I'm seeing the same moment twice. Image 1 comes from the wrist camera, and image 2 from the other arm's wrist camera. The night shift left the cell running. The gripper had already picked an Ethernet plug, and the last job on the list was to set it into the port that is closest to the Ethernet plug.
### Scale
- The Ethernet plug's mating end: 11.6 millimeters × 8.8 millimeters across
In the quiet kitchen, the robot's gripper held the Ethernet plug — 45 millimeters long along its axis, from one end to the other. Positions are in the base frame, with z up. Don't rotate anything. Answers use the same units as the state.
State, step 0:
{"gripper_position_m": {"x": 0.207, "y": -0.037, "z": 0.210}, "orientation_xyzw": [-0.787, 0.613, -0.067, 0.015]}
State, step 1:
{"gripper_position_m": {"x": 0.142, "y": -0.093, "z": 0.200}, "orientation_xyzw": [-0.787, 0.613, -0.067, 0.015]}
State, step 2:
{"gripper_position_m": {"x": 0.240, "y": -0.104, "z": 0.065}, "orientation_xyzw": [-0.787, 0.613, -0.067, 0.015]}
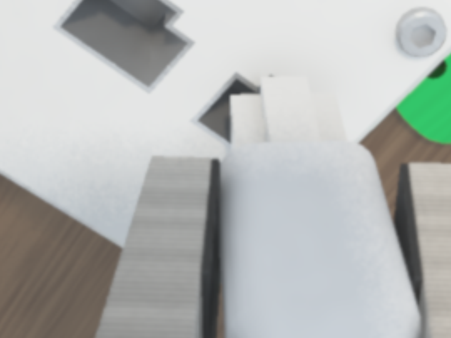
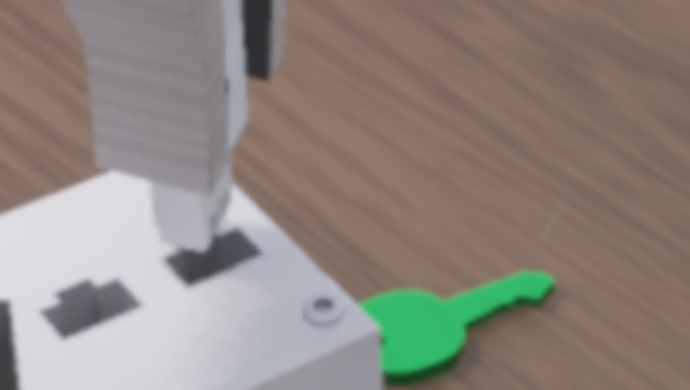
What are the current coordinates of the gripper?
{"x": 0.240, "y": -0.104, "z": 0.065}
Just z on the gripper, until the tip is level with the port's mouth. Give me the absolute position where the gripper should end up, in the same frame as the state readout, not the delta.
{"x": 0.240, "y": -0.104, "z": 0.062}
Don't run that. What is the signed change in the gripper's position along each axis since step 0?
{"x": 0.033, "y": -0.067, "z": -0.145}
